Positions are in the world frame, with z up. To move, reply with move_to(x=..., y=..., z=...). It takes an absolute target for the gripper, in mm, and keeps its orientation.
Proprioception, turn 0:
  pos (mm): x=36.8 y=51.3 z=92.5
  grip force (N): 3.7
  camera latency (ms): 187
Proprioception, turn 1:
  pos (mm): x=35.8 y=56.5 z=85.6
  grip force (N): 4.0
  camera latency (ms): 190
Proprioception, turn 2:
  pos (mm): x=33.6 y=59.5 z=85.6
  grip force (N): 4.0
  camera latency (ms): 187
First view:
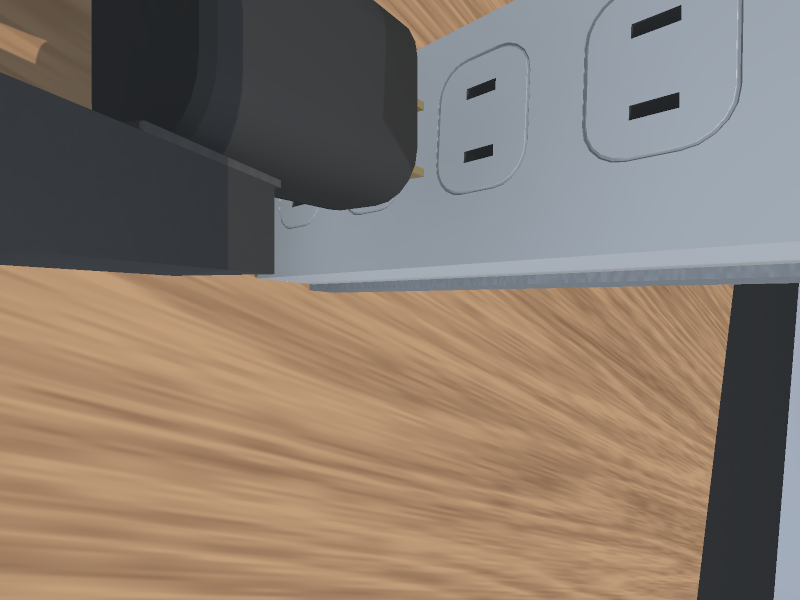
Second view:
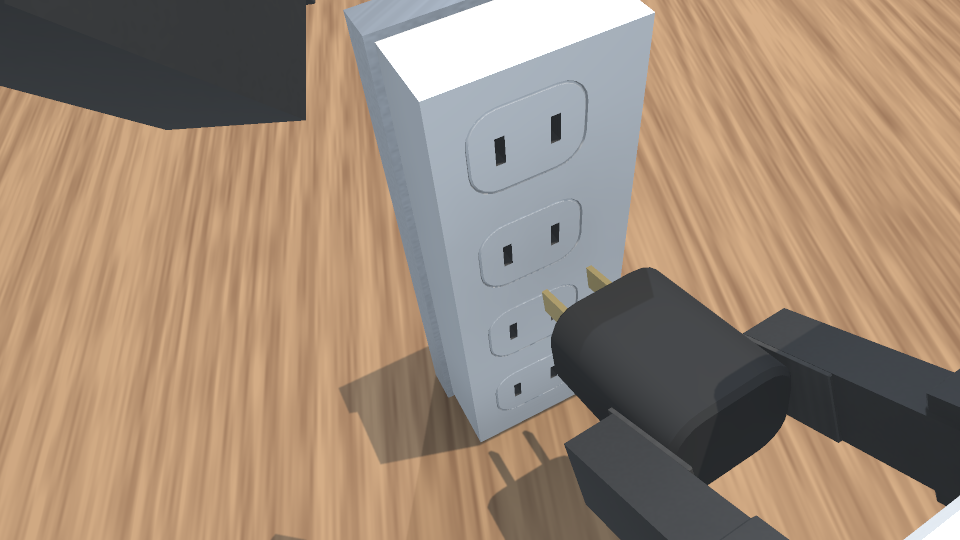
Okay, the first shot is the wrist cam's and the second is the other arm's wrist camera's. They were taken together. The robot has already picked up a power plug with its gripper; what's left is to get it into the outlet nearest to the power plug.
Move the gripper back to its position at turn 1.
move_to(x=35.8, y=56.5, z=85.6)
